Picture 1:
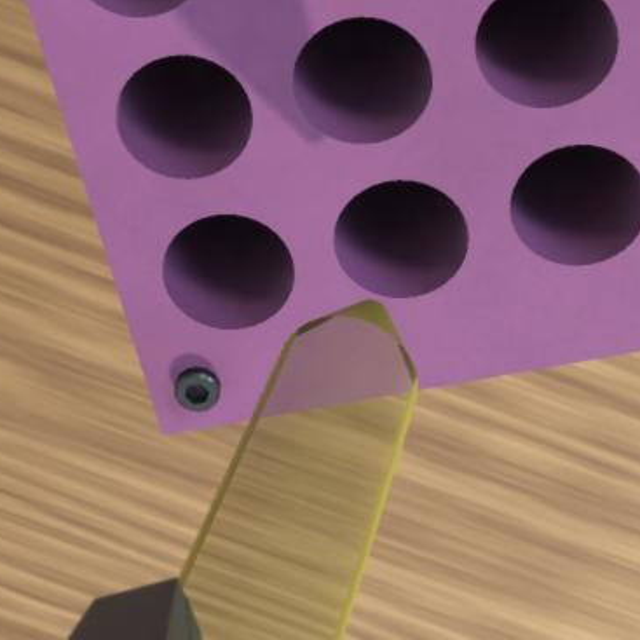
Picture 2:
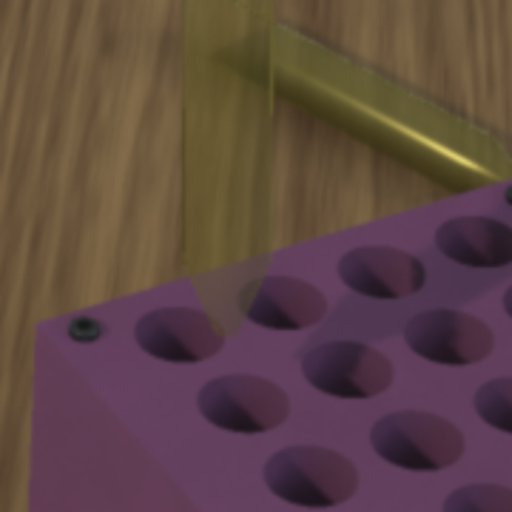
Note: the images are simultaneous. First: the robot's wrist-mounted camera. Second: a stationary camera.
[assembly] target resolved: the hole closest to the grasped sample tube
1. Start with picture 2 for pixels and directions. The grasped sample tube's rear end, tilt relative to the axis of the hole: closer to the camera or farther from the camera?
Farther
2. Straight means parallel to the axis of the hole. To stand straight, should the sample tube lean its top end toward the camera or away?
toward
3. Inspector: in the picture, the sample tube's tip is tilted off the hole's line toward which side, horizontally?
Right
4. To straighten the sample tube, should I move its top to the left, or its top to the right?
Top to the right
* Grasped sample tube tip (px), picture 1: (371, 314)
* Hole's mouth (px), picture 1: (400, 239)
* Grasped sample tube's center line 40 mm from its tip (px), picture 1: (275, 567)
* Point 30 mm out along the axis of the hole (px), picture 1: (414, 406)
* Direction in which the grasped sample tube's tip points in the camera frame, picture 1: [0.28, -0.35, 0.89]
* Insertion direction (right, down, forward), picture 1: [0.07, -0.38, 0.92]
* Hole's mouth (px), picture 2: (243, 403)
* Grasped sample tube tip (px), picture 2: (226, 332)
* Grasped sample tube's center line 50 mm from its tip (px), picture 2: (227, 16)
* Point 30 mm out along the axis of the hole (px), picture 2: (255, 238)
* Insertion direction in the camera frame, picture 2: [-0.02, 0.91, 0.42]
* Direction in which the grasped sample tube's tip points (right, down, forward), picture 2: [0.02, 0.98, 0.21]
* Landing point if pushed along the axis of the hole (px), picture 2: (222, 392)
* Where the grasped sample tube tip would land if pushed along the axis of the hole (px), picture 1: (369, 258)
